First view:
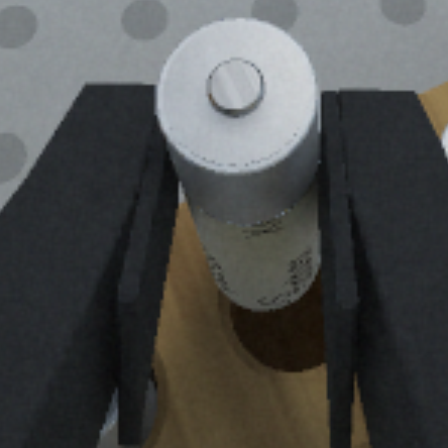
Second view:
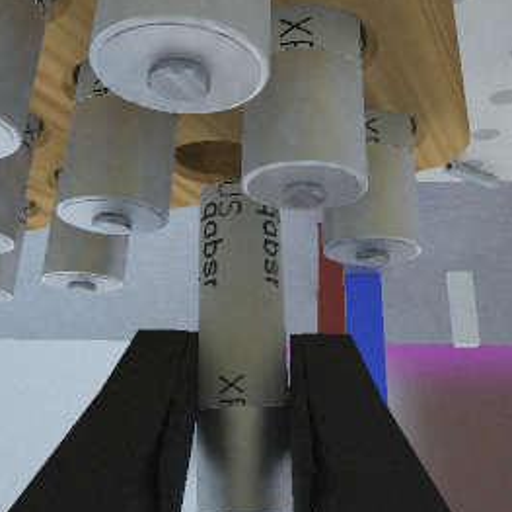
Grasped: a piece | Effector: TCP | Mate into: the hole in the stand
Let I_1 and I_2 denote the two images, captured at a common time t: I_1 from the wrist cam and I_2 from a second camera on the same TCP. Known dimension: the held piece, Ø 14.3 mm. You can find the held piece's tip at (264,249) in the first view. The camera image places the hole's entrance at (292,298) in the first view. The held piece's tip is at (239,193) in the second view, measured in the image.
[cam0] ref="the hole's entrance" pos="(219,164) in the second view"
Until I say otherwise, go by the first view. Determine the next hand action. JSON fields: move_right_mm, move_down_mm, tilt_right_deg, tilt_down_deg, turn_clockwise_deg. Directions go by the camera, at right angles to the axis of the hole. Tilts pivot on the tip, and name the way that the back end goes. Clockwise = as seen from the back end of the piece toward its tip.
{"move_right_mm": 3.5, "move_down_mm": 4.9, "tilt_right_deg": 3, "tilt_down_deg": 0, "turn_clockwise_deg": 0}
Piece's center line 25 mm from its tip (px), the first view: (253,184)
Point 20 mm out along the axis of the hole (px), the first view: (297,255)
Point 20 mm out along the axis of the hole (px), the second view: (212,278)
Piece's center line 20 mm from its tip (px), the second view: (241,306)
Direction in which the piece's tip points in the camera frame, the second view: [-0.03, -0.90, 0.44]
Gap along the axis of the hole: 3 mm
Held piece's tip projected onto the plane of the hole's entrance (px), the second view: (240,176)
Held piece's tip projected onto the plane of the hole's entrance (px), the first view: (264,256)

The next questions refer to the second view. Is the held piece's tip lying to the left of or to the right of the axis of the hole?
Right

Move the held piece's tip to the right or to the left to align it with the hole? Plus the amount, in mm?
4 mm left
